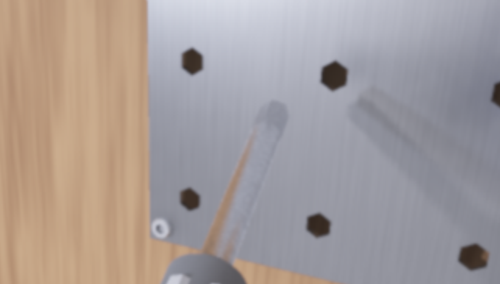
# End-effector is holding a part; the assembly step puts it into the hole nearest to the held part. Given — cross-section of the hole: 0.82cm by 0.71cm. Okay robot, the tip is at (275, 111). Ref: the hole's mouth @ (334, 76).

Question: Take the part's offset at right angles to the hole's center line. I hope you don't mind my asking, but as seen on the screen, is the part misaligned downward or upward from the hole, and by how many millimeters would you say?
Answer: Downward, 3.1 mm

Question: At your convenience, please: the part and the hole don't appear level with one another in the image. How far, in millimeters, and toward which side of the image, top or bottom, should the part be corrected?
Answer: Toward the top, 3.1 mm

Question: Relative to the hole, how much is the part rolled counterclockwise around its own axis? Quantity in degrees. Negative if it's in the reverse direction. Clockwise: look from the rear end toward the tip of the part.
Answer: +11

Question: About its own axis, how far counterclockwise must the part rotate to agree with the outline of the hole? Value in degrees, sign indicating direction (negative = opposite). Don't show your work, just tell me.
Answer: -11

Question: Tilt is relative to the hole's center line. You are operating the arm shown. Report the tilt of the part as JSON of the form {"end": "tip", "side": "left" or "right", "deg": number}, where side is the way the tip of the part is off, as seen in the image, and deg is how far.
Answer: {"end": "tip", "side": "left", "deg": 12}

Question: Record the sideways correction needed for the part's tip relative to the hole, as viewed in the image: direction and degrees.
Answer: Right, 12°

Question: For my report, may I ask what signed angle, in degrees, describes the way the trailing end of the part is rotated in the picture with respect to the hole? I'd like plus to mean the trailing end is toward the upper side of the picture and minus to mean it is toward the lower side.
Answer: -17°

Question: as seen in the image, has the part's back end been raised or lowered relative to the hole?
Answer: it's been lowered.

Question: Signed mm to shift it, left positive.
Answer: -4.5 mm

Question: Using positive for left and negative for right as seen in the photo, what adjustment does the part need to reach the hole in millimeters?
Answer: -4.5 mm

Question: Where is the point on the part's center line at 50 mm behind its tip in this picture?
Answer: (220, 250)

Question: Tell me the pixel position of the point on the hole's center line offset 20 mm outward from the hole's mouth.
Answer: (303, 96)

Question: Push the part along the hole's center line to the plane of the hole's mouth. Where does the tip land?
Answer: (315, 84)
